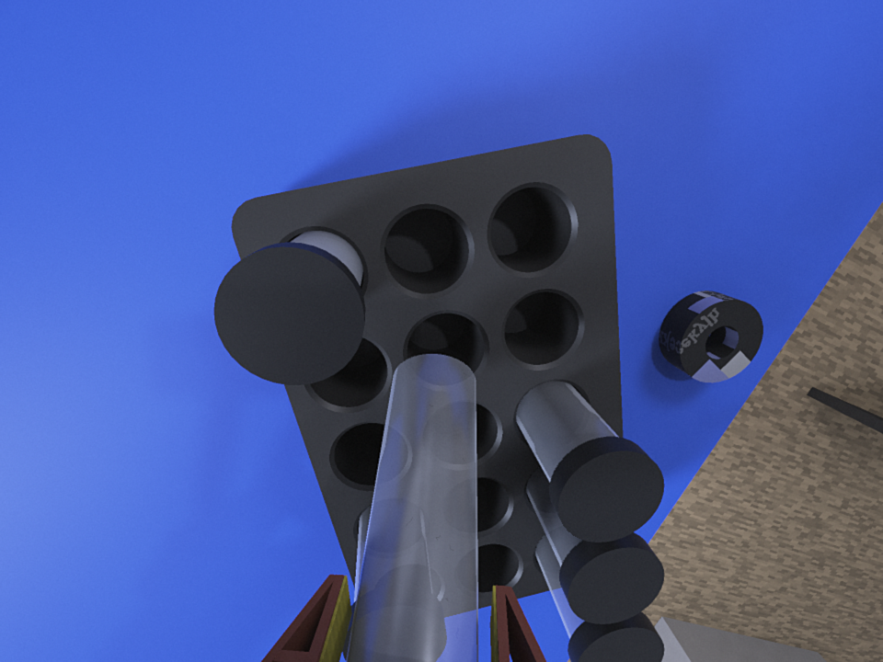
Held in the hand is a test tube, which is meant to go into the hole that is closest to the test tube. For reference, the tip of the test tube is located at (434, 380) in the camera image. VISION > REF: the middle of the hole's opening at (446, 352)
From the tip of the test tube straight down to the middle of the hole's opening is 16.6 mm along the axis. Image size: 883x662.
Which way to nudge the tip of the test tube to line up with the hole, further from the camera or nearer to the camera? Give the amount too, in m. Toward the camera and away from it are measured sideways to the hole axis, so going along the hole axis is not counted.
nearer, 0.002 m
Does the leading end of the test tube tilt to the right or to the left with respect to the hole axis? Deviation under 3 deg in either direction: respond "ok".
right
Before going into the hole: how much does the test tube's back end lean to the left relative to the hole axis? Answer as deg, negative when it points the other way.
+16
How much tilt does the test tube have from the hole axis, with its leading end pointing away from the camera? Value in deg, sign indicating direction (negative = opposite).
-21
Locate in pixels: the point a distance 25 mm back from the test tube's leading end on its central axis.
(429, 442)
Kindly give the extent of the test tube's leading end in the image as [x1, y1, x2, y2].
[397, 354, 471, 402]
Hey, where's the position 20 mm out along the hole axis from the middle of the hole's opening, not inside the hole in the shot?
(454, 373)
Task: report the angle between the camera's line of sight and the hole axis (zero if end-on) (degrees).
23 deg
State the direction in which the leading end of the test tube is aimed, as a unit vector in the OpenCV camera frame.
[0.05, -0.69, 0.72]
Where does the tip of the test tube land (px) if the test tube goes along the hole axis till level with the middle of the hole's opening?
(429, 361)
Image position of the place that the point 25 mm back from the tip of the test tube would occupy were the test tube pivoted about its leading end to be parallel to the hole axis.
(444, 416)
